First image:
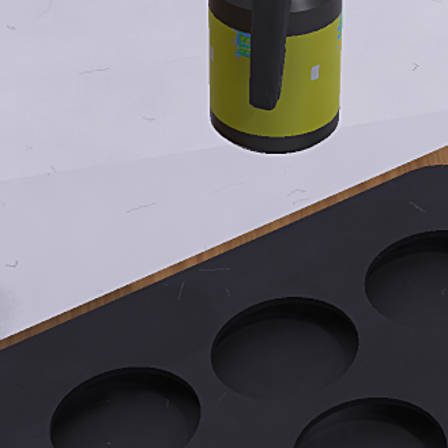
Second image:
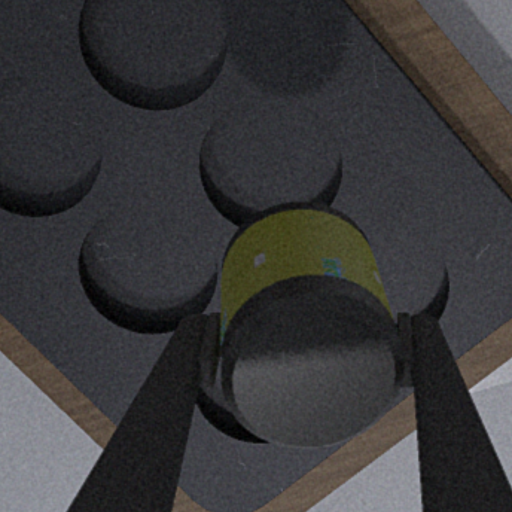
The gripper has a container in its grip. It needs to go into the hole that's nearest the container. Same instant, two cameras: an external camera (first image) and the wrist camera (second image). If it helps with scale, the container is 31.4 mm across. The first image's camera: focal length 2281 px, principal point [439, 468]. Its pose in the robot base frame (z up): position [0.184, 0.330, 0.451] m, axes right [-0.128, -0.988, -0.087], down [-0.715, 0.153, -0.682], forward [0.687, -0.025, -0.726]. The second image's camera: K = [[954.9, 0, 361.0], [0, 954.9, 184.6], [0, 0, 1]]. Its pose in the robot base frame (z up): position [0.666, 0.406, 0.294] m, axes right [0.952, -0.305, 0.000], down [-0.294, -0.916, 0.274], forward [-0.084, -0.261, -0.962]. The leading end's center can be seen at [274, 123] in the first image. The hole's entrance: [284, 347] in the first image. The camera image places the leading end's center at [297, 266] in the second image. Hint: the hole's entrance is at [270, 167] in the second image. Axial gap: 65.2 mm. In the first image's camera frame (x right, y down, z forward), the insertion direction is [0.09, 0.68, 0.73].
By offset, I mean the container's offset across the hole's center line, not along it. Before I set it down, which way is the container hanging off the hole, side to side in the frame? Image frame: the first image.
Right
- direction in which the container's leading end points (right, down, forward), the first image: [-0.06, 0.76, 0.65]

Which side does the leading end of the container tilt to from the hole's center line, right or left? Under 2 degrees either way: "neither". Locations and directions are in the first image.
left

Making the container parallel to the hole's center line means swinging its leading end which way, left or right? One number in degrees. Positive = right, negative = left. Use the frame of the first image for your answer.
9
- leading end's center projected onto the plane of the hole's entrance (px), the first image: [308, 318]

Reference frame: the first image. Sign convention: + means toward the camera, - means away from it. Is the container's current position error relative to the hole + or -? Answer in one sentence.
The error is -.

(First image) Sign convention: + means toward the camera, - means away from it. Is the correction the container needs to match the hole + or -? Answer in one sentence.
The correction is +.

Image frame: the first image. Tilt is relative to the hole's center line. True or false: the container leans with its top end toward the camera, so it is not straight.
False

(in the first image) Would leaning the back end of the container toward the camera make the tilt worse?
No
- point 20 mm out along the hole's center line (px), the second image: [263, 187]
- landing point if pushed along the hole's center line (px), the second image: [313, 181]
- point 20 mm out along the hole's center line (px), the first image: [273, 291]
